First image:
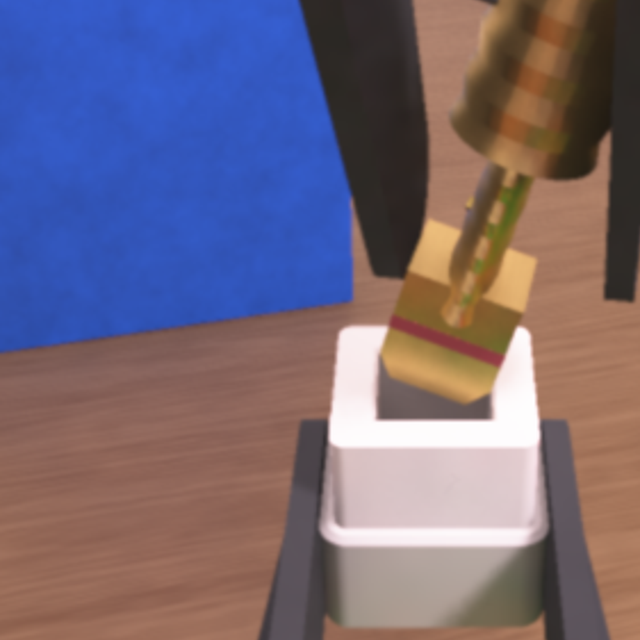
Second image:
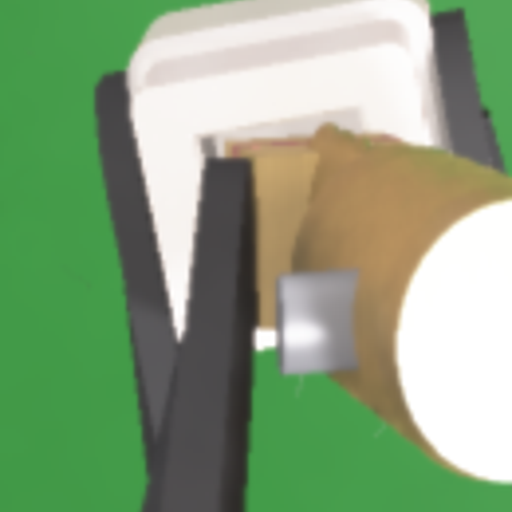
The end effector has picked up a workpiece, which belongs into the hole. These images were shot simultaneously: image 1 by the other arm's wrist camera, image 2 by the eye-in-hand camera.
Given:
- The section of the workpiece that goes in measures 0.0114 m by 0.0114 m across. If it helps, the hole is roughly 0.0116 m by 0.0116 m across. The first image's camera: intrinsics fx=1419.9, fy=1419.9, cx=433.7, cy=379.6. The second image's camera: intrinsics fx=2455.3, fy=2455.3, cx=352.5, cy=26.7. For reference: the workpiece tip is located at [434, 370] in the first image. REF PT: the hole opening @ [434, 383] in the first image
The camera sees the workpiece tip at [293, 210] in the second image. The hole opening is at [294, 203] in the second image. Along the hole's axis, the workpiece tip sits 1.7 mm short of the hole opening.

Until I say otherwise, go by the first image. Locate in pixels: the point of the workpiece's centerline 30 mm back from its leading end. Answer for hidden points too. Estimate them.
[536, 104]
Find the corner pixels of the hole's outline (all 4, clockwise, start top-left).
[378, 350], [489, 350], [493, 418], [374, 418]
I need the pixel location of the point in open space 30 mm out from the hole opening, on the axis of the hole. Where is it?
[434, 112]
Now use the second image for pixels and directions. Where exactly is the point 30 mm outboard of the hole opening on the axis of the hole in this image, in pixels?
[273, 328]
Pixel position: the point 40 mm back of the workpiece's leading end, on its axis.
[476, 316]
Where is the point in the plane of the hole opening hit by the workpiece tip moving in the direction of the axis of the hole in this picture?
[294, 204]
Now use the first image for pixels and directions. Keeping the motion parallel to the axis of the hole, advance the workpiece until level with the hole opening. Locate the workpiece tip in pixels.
[434, 383]
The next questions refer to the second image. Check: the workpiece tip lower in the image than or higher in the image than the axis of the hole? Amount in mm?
lower, 0.1 mm
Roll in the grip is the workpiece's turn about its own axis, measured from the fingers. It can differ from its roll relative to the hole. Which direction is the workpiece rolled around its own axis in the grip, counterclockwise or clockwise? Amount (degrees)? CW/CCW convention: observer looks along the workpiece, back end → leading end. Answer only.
counterclockwise, 1°
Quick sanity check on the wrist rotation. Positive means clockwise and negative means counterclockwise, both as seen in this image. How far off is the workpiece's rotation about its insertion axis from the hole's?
10°
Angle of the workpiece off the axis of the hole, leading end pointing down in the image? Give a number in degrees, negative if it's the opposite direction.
+6
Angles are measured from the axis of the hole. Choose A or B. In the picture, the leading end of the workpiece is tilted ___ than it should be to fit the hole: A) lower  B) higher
A
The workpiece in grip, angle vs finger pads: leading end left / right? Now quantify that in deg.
left, 17°
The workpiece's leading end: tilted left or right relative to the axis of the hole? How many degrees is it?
left, 17°
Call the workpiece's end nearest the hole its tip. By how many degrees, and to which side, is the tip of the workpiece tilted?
17° to the left
